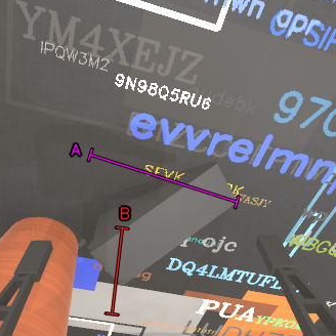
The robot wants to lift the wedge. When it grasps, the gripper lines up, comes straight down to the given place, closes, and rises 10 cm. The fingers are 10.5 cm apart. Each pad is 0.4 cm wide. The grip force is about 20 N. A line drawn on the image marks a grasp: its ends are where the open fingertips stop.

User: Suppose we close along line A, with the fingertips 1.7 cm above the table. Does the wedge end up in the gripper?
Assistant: No.
